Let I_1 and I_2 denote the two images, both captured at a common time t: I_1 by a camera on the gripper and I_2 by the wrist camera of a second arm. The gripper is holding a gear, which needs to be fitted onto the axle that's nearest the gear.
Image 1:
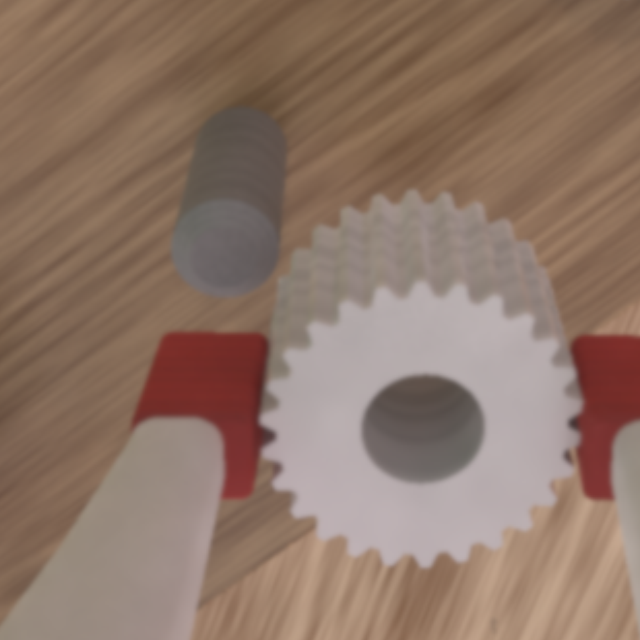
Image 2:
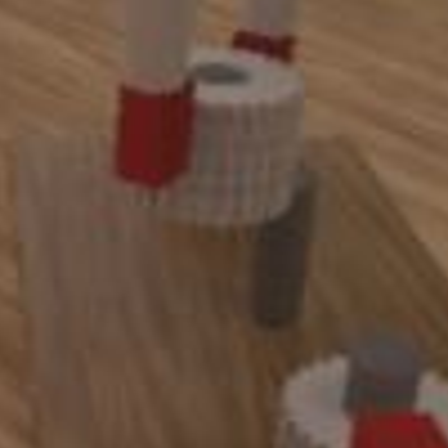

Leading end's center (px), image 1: (414, 320)
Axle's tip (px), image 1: (224, 257)
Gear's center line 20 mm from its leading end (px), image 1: (423, 427)
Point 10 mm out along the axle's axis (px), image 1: (216, 304)
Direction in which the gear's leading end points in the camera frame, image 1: [-0.08, -0.32, 0.95]
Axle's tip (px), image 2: (290, 165)
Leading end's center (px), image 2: (208, 190)
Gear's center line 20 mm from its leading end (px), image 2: (219, 76)
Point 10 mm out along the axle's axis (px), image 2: (296, 112)
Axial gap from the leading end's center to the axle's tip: 0.4 mm
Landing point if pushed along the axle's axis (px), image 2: (208, 192)
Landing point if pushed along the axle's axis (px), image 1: (414, 319)
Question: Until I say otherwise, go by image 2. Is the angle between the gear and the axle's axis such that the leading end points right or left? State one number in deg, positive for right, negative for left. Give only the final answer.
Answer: -0.6
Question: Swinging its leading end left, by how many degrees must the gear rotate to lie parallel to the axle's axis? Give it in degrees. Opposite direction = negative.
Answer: -0.6
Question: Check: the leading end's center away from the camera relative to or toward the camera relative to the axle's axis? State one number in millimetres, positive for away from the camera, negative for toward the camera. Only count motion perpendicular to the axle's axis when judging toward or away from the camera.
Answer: -14.0
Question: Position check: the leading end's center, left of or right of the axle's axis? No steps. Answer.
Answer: Left
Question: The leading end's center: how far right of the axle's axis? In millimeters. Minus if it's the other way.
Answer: -13.5
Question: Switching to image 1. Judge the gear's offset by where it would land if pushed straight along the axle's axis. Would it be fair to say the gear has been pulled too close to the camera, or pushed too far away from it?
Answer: pushed
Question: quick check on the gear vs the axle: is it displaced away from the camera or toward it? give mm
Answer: away from the camera, 6.5 mm
